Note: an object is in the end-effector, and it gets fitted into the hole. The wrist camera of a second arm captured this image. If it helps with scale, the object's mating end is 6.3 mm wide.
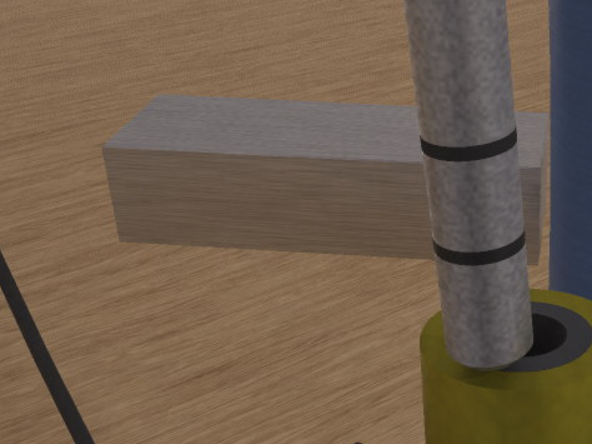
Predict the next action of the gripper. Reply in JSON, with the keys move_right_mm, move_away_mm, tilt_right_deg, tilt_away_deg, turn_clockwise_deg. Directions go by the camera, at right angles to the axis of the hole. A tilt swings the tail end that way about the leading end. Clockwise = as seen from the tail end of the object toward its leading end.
{"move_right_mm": 2.4, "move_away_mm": 4.0, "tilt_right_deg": 3, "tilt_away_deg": 4, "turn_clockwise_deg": 0}
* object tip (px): [490, 352]
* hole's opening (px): [522, 334]
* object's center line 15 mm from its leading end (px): [471, 163]
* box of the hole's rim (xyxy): [477, 313, 567, 357]
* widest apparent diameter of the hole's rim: 90 px
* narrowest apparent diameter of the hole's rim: 44 px
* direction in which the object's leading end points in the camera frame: [0.07, 0.92, 0.38]
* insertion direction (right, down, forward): [0.02, 0.95, 0.32]
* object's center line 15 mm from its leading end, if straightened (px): [484, 157]
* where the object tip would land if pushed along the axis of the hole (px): [491, 362]
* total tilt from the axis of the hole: 5 deg
